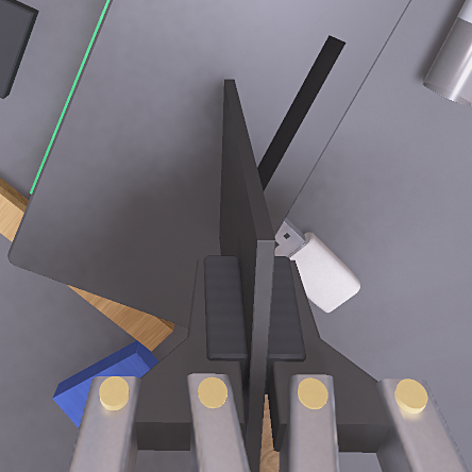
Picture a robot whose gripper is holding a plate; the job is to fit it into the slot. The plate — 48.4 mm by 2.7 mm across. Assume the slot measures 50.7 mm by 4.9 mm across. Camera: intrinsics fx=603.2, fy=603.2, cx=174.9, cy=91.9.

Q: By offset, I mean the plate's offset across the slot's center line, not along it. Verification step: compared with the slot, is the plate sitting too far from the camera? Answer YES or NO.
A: YES
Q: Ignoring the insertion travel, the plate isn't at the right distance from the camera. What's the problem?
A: It's too far from the camera.
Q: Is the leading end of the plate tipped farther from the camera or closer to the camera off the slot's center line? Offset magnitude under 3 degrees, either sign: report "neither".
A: neither
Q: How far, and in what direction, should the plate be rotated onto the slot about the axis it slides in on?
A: 23 degrees clockwise
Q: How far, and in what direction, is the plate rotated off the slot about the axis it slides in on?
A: 23 degrees counterclockwise
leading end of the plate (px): (226, 162)
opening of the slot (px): (291, 122)
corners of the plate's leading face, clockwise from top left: (224, 78), (234, 78), (228, 238), (219, 238)
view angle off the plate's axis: 27 degrees
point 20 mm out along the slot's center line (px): (306, 155)
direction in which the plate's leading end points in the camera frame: [0.01, -0.34, 0.94]
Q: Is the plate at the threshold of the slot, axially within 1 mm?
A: yes
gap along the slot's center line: 0.2 mm
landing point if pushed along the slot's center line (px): (226, 162)
